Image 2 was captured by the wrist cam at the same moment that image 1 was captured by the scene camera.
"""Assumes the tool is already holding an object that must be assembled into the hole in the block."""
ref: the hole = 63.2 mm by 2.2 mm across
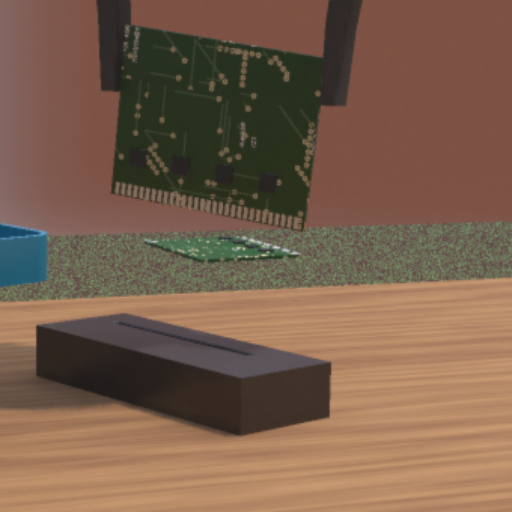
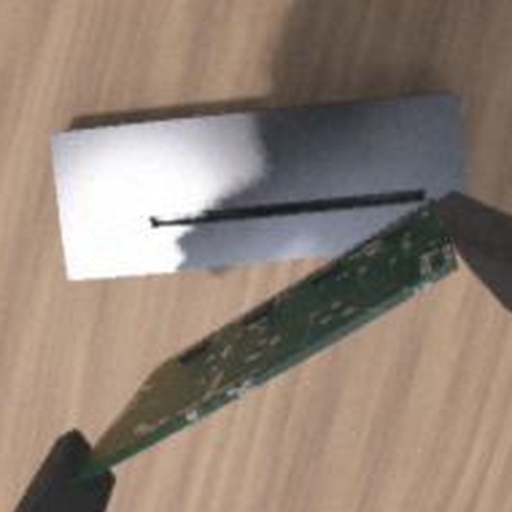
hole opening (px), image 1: [180, 337]
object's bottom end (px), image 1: [206, 212]
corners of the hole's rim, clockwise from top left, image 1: [114, 322], [119, 321], [252, 354], [246, 355]
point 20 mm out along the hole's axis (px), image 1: [181, 272]
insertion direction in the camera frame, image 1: [-0.03, 0.98, 0.20]
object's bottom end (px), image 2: [293, 287]
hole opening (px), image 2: [287, 209]
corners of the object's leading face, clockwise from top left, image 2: [163, 360], [428, 199], [432, 206], [167, 367]
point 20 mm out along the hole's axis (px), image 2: [289, 223]
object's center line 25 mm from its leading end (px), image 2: [275, 326]
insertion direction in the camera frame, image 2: [0.00, -0.13, 0.99]
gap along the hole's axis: 38 mm
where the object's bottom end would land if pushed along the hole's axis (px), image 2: [288, 248]
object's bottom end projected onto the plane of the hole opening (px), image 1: [204, 334]
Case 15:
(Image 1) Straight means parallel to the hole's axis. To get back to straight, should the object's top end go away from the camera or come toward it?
Away
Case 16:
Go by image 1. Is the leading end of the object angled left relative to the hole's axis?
yes
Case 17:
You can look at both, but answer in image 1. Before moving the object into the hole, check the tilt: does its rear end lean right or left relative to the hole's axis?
right
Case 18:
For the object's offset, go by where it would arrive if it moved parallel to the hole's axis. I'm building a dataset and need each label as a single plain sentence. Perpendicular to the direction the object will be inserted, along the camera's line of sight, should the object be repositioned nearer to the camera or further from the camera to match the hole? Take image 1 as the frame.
It should be repositioned nearer to the camera.
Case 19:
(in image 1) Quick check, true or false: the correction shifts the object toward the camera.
True
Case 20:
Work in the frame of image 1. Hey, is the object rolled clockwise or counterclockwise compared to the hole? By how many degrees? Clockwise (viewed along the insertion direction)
28 deg counterclockwise
